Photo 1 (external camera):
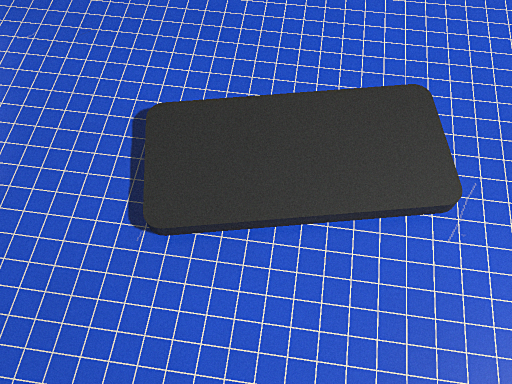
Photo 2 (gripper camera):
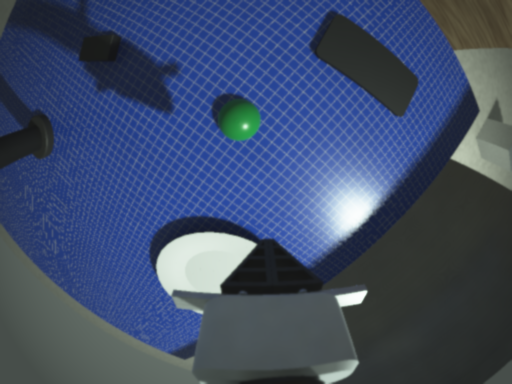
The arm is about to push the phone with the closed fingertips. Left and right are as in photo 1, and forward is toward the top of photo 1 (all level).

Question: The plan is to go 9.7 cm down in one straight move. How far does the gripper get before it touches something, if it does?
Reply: All the way
